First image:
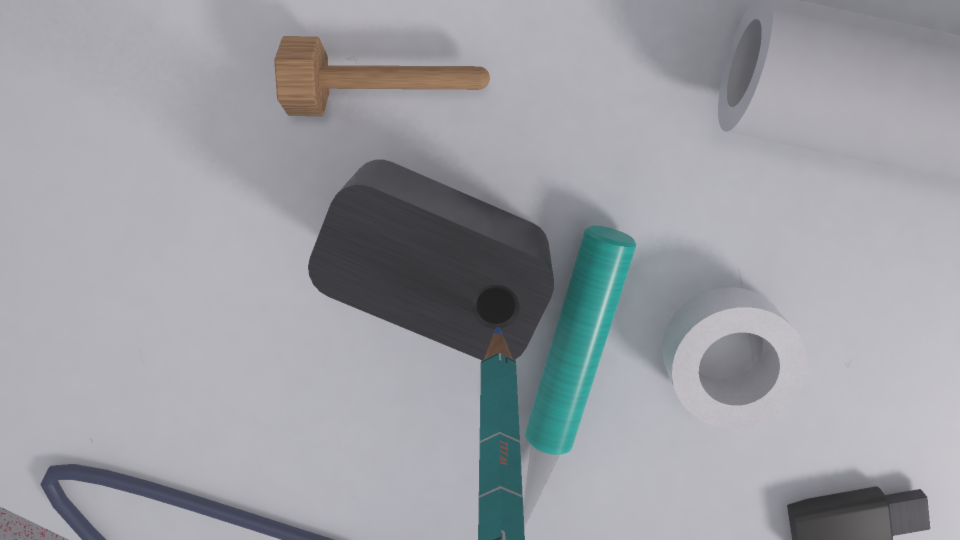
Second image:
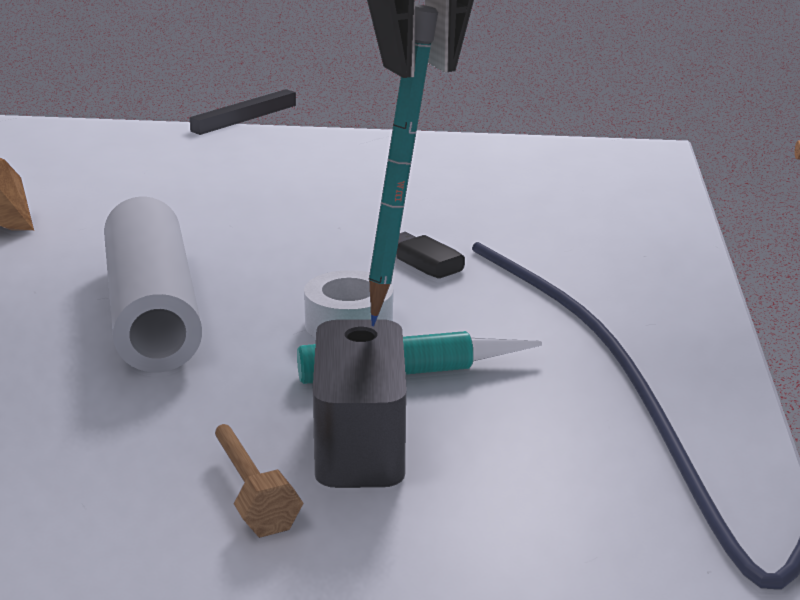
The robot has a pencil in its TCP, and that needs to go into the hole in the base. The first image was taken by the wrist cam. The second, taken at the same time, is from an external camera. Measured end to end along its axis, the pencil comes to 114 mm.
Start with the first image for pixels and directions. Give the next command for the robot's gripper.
Tilt the pencil's tail end 10 deg toward the viewer, pivoting on its leading end. Move the pencil 0.8 mm to the left and 4.9 mm toward the viewer. Then guide it straight in.
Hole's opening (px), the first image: [495, 307]
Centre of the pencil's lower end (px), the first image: [497, 328]
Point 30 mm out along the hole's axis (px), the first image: [493, 356]
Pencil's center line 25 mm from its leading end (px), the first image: [498, 388]
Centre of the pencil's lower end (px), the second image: [372, 325]
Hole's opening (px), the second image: [360, 334]
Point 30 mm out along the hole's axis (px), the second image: [360, 257]
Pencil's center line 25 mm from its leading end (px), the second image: [383, 260]
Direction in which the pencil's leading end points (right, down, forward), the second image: [-0.16, 0.92, 0.35]
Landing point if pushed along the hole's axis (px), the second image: [372, 330]
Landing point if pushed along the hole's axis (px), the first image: [497, 325]

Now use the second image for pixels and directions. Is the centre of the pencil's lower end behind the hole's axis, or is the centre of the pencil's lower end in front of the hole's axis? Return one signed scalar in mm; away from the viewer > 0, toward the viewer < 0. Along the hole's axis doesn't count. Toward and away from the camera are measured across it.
+2.5
